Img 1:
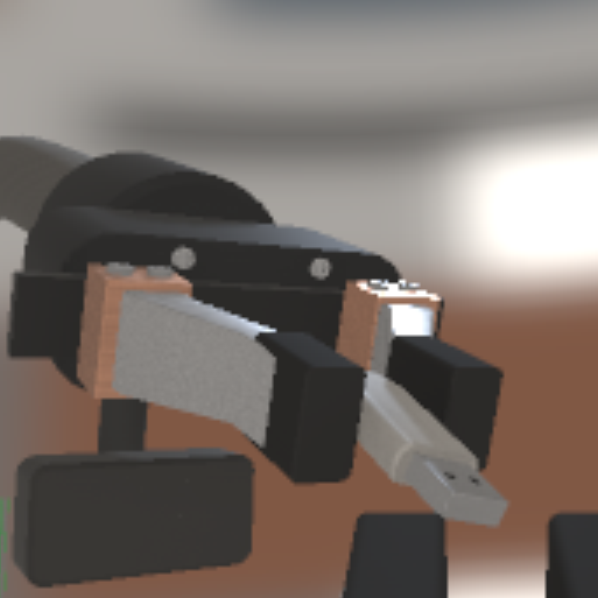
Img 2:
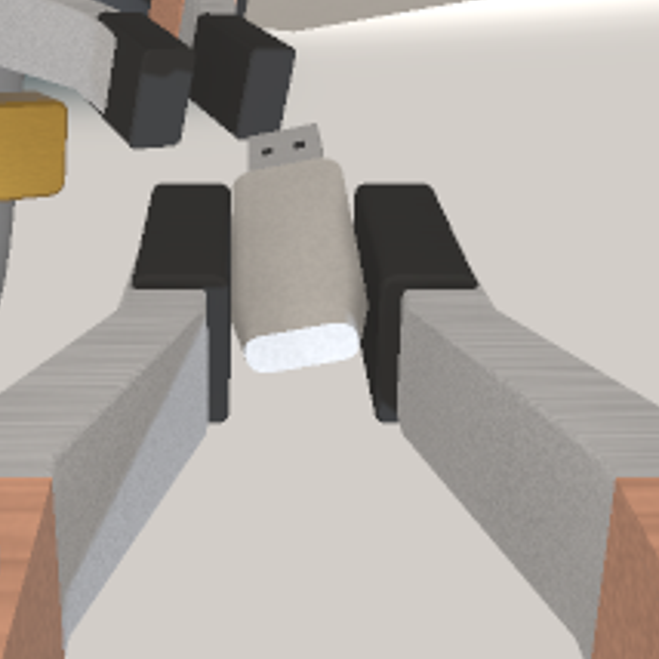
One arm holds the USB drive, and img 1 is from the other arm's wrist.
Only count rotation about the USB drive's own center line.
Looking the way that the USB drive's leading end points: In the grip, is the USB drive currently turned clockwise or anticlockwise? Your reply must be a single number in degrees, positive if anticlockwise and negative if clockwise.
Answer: 14
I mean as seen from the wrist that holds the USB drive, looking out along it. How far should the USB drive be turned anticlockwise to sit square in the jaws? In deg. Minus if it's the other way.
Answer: -14
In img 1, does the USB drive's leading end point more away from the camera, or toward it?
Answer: Toward
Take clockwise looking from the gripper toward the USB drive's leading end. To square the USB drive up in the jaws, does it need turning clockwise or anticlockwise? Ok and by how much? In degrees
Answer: Clockwise, 14°
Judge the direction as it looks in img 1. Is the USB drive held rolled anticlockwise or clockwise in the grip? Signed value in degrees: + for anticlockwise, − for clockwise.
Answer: -14
